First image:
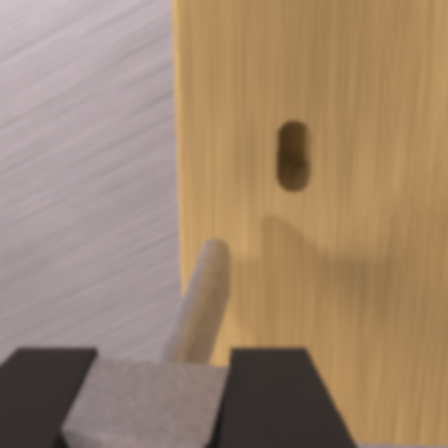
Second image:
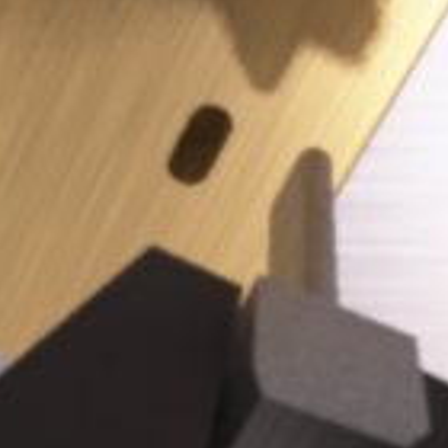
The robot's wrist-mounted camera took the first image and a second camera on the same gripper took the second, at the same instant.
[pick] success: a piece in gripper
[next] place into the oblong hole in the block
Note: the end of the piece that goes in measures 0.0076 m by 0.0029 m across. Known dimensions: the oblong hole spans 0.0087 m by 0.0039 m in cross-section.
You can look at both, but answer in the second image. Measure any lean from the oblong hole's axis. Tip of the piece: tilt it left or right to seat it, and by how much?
Right by 3°

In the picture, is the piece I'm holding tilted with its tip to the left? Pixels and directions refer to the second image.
Yes

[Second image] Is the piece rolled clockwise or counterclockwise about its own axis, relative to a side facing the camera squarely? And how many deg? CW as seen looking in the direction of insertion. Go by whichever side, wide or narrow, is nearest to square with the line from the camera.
Clockwise, 26 degrees

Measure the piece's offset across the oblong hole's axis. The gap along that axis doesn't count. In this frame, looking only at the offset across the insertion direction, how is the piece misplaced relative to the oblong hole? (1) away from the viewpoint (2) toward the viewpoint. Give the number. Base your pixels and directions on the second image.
2

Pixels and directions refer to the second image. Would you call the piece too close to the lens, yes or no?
Yes

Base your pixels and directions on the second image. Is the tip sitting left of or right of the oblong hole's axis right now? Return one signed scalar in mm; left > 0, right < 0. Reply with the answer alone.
-9.0
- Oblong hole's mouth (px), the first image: [294, 157]
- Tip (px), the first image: [216, 270]
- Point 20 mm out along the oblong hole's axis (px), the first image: [286, 233]
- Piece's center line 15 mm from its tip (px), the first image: [189, 349]
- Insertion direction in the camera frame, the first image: [0.03, -0.47, 0.88]
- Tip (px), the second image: [300, 187]
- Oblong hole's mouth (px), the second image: [199, 145]
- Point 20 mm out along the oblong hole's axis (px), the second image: [165, 254]
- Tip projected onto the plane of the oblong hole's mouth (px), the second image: [310, 116]
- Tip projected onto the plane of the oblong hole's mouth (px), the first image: [229, 213]
